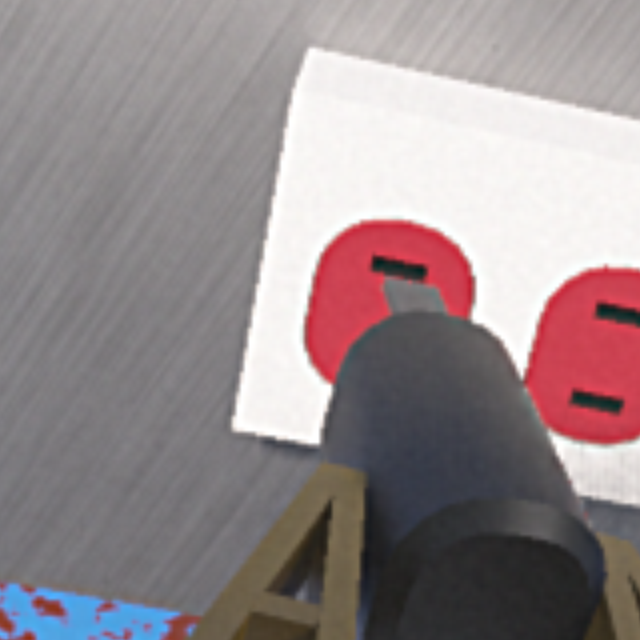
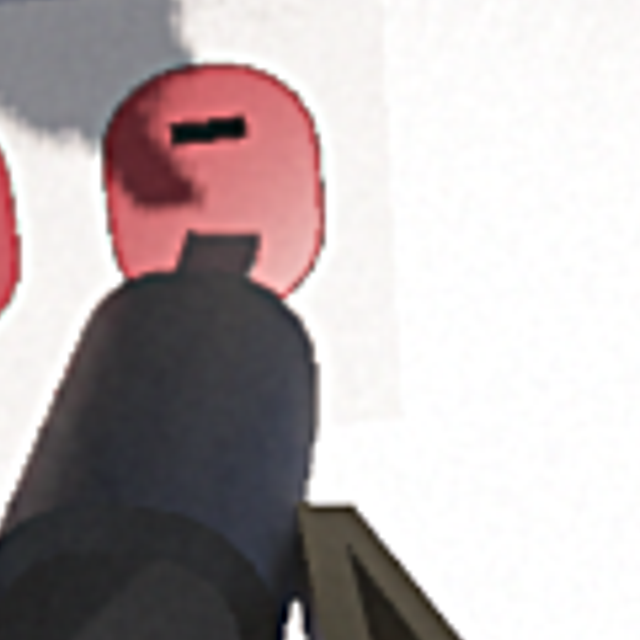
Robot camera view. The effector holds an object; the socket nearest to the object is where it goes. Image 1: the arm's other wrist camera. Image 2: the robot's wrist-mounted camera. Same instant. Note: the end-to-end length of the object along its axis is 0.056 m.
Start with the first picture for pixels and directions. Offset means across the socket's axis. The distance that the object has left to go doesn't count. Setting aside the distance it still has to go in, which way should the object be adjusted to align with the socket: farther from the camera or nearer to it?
Farther

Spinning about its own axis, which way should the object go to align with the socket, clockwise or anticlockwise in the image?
It should go anticlockwise.

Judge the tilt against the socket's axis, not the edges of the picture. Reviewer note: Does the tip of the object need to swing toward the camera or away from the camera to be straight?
The tip needs to swing 2° away from the camera.

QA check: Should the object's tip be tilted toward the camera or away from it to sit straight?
The tip should be tilted 2° away from the camera.

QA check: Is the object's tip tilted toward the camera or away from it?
The tip is tilted 2° toward the camera.

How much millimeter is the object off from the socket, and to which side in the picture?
0.8 mm to the right

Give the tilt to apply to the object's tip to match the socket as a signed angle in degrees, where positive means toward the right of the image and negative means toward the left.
+10°

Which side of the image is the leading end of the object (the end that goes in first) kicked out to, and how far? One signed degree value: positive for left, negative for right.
10°
